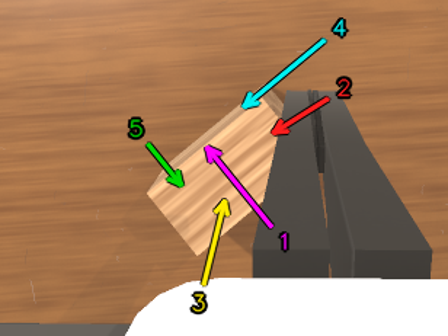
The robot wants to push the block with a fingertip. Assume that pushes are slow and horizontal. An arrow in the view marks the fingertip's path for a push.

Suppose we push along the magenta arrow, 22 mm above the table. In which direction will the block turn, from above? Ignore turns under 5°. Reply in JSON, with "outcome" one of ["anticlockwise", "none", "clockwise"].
{"outcome": "clockwise"}
